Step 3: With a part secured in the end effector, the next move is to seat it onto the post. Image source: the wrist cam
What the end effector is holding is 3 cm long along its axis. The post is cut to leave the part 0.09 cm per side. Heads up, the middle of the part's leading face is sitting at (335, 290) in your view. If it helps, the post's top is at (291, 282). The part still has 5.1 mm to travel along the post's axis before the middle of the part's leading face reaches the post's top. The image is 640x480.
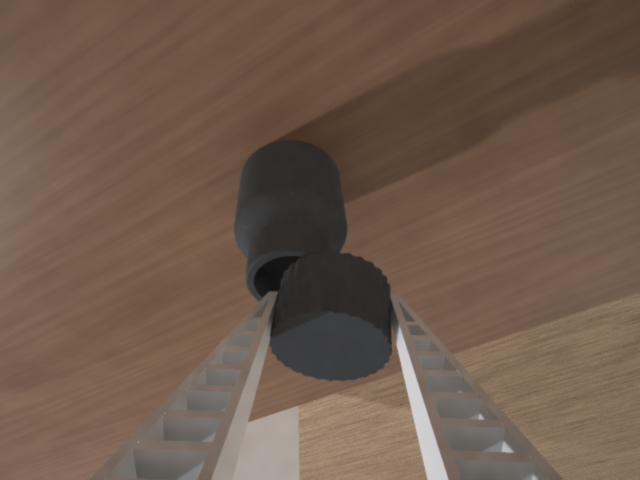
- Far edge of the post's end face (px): (294, 310)
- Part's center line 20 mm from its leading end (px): (331, 327)
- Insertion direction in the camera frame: [-0.06, -0.68, 0.73]
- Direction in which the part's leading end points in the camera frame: [0.10, -0.68, 0.73]
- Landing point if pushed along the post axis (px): (334, 281)

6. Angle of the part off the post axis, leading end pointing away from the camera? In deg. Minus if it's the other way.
0

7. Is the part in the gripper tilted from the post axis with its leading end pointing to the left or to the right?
Right

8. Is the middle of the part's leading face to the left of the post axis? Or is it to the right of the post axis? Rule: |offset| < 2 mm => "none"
Right

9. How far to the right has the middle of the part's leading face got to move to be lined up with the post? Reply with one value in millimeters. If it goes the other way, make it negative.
-19.1

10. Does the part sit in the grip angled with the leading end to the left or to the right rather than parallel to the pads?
Right

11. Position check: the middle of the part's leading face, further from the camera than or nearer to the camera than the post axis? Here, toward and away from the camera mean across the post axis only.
Further
